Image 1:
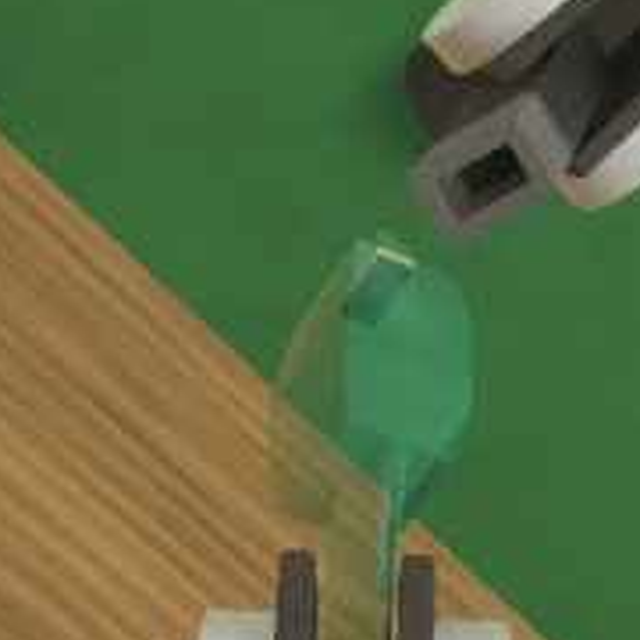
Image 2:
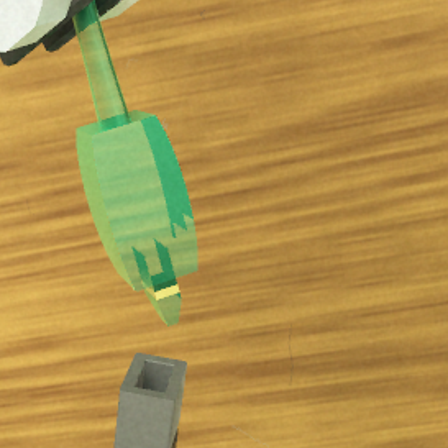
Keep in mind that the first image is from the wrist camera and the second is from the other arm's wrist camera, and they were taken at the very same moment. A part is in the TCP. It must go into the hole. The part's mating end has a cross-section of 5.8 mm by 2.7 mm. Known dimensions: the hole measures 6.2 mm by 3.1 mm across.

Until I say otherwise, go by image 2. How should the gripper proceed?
Swing the part's tail end 21 degrees to the right and 3 degrees toward the viewer, pivoting on its tip. Turn it 26 degrees clockwise, as seen from its tail end. Move the part 1 mm to the left and 8 mm toward the viewer. Then push it straight in.

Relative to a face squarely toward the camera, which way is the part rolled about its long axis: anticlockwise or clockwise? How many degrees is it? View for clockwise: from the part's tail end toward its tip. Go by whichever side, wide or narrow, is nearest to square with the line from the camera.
Anticlockwise, 11 degrees
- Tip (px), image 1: (378, 247)
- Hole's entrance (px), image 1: (481, 183)
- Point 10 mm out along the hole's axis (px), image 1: (453, 228)
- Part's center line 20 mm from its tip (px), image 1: (367, 448)
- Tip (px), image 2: (170, 321)
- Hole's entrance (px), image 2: (154, 375)
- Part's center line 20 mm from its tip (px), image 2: (123, 152)
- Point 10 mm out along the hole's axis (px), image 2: (164, 289)
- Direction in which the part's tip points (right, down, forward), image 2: [0.27, 0.92, 0.28]
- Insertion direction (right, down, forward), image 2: [-0.09, 0.92, 0.37]
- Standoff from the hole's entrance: 3 mm
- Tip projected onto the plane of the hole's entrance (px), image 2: (167, 343)
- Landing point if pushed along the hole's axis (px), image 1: (387, 234)
